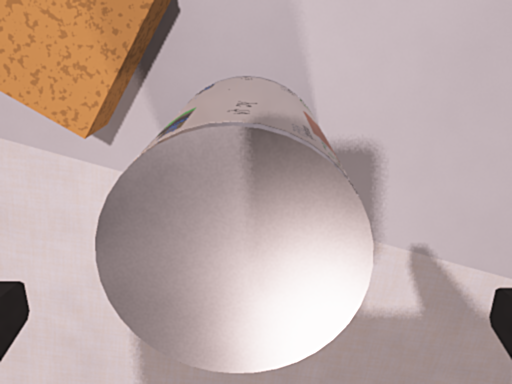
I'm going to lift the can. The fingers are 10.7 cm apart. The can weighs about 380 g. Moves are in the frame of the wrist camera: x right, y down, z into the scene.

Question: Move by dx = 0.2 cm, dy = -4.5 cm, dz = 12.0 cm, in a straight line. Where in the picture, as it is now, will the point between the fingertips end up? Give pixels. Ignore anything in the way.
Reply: [260, 152]

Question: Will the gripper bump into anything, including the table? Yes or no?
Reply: Yes
